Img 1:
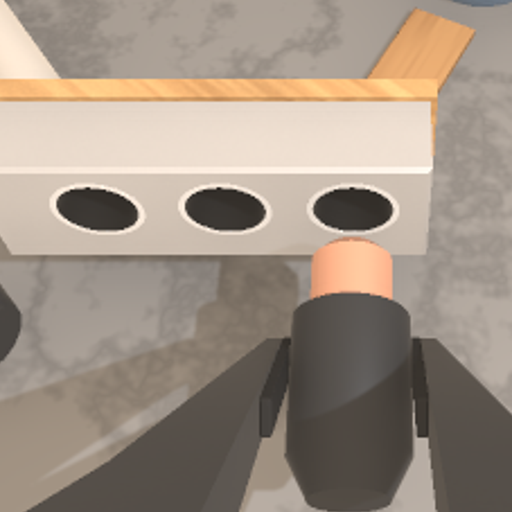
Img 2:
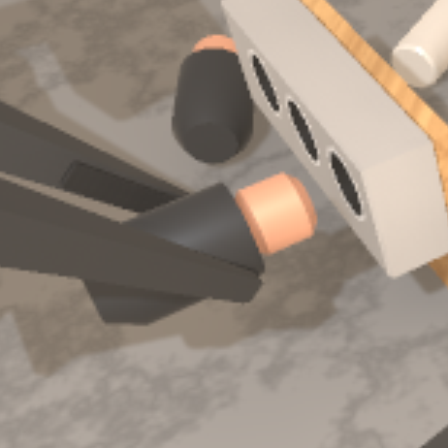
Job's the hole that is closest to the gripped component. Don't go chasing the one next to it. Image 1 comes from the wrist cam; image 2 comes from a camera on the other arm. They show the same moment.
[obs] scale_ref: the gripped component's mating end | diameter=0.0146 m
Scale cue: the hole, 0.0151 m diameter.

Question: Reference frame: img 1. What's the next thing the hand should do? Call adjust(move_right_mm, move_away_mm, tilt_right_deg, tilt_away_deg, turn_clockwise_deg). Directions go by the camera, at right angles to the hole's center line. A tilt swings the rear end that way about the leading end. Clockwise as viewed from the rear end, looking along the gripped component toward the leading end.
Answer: adjust(0.0, 0.1, 0, 0, 0)
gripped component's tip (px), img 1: (352, 251)
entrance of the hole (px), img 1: (353, 210)
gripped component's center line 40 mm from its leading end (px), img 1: (349, 467)
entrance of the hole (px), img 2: (345, 184)
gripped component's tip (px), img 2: (306, 200)
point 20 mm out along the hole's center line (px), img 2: (256, 221)
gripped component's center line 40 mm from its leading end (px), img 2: (116, 281)
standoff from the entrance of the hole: 9.0 mm
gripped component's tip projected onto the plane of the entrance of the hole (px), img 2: (345, 183)
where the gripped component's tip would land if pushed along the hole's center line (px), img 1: (353, 209)
